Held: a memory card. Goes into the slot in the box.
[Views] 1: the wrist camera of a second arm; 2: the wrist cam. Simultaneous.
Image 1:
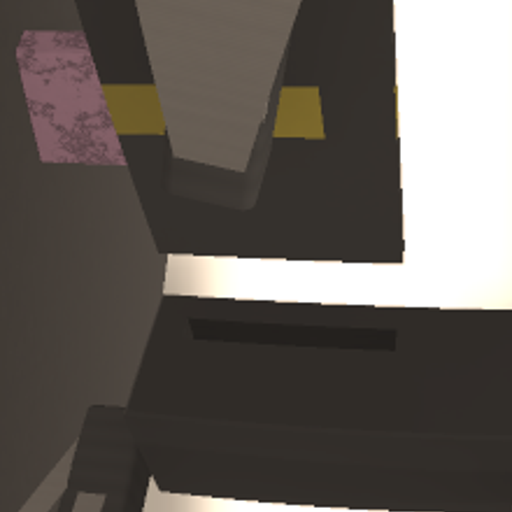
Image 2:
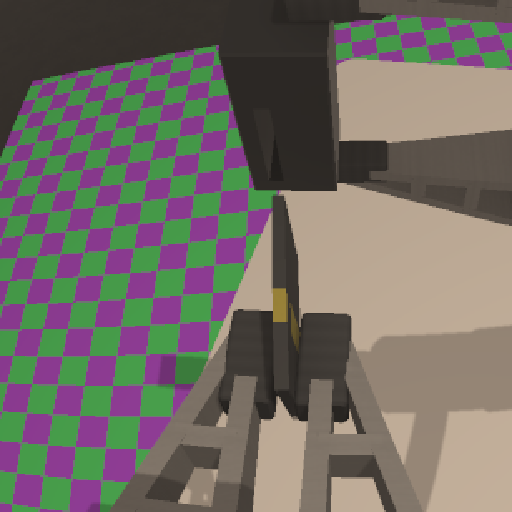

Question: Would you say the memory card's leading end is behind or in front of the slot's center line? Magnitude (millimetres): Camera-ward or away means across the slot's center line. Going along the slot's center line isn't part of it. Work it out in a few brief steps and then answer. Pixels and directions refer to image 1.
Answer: Image 1: leading end at (279, 252), slot at (287, 334)
Image 2: leading end at (285, 228), slot at (269, 147)
Let g be the gap along the axis, d the offset away from image 1's camera, and s the offset to the right in image 1
s ≈ 0.7 mm
In image 1 it looks 7.9 mm out along the axis: 0.64 g + 0.77 d = 7.9
In image 2 it looks 4.5 mm across the axis (right is positive): -0.88 d - 0.47 s = 4.5
Solving: g = 18.9 mm, d = -5.5 mm
So: In front, 5.5 mm
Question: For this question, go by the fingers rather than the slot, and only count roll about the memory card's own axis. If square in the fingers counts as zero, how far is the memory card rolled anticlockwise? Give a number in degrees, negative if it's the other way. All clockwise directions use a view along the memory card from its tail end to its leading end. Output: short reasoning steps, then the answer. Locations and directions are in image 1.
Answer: Across its leading end, its midline runs from (161, 246) to (404, 257)
Square in the fingers, that would run from (161, 246) to (404, 257)
So it's rolled about 0°
So: 0
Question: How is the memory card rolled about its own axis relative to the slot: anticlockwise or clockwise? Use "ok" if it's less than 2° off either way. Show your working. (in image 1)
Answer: Across its leading end, its midline runs from (161, 246) to (404, 257)
Matched to the slot, that would run from (161, 246) to (404, 257)
So it's rolled about 0°
So: ok
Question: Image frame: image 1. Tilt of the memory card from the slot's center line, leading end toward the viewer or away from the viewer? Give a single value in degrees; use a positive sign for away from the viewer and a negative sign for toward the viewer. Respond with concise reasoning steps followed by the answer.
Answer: If it were straight, the memory card would be seen about 45° from end-on
It's seen about 40° from end-on
Its tail end leans 45 - 40 = 5° toward the viewer, so its leading end points away from the viewer
So: 5
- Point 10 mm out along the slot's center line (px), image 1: (276, 276)
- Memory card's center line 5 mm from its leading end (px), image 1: (272, 218)
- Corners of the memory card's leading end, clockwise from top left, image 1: (164, 238), (404, 248), (403, 265), (159, 254)
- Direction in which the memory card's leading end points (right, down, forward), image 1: [0.02, 0.72, 0.69]
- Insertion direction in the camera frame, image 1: [0.01, 0.78, 0.62]
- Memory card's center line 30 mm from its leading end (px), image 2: (290, 394)
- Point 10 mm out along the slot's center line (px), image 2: (264, 191)
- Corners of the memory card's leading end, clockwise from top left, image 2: (271, 195), (284, 194), (297, 256), (287, 257)
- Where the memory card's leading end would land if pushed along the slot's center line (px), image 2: (293, 141)
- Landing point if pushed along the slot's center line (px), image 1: (300, 370)
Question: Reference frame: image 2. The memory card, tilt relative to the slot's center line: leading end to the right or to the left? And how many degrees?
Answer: Left, 5°
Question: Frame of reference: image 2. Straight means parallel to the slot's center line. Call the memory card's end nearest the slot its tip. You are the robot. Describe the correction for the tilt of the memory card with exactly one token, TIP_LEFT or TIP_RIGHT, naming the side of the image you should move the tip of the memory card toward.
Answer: TIP_RIGHT
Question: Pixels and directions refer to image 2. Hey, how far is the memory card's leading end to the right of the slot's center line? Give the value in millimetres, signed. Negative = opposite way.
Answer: 4.6
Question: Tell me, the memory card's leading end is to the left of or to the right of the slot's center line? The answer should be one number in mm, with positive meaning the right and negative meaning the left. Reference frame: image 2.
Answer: 4.6
